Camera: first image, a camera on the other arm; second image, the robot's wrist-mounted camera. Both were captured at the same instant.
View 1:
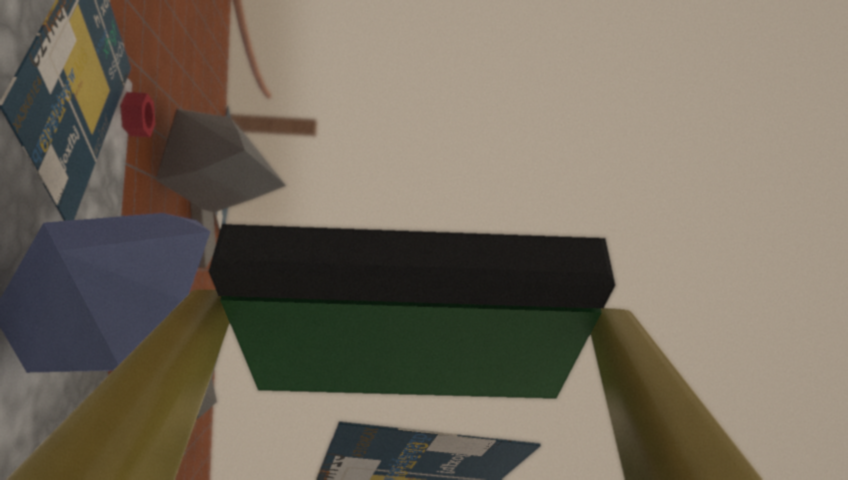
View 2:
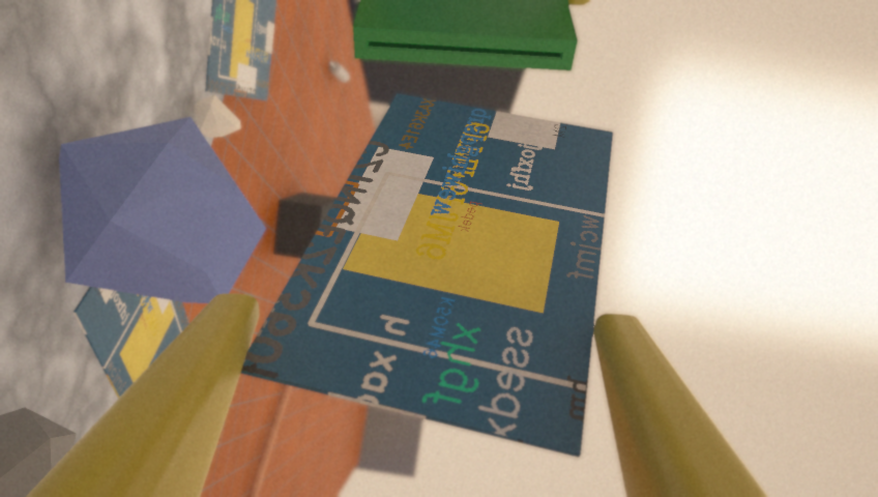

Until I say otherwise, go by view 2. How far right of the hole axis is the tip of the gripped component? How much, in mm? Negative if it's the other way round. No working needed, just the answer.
9.5
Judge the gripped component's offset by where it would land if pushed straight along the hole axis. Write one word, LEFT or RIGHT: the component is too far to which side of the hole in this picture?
RIGHT
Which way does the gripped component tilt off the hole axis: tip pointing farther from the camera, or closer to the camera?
farther
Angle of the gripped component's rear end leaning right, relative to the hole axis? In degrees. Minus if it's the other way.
-12.3
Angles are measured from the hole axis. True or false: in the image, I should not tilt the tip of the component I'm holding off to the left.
False
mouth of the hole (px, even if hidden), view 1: (409, 375)
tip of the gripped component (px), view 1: (443, 433)
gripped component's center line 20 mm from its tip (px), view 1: (423, 459)
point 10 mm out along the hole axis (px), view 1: (408, 394)
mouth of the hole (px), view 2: (464, 50)
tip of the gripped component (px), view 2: (502, 113)
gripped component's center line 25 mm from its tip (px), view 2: (482, 173)
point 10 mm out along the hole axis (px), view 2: (464, 68)
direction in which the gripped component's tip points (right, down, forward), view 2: [0.24, -0.68, 0.69]
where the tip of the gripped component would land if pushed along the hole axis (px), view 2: (498, 49)
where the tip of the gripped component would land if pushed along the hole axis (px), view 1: (453, 379)
